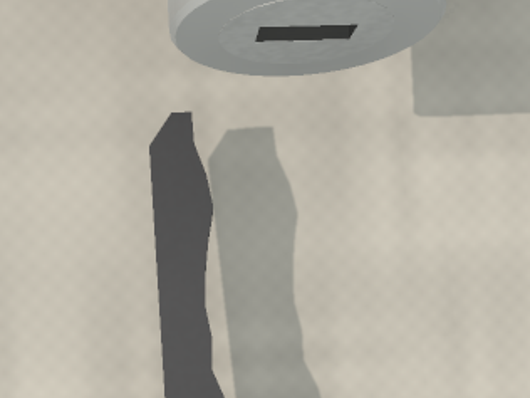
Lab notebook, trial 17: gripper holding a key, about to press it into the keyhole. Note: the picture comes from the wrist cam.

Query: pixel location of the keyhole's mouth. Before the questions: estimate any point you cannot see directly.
[305, 33]
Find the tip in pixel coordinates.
[181, 116]
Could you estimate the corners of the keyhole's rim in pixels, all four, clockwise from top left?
[259, 26], [358, 23], [349, 39], [254, 41]
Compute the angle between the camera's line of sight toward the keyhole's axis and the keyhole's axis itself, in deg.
70°
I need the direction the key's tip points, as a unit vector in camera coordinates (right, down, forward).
[-0.06, -1.00, 0.02]
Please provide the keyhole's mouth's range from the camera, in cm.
6.0 cm
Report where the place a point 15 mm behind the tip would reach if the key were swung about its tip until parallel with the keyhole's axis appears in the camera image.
[190, 273]
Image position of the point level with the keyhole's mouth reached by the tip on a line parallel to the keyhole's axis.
[181, 113]
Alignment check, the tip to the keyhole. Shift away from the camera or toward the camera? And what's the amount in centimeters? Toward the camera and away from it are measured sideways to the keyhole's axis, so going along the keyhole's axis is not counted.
Toward, 1.84 cm
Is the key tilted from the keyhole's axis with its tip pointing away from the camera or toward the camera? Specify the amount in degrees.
Away, 3°
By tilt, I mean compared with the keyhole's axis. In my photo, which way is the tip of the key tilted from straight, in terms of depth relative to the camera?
Away from the camera
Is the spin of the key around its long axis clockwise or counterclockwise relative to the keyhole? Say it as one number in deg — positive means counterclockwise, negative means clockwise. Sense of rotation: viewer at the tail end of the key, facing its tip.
3
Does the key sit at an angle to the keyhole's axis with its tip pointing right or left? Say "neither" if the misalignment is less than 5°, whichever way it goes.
neither
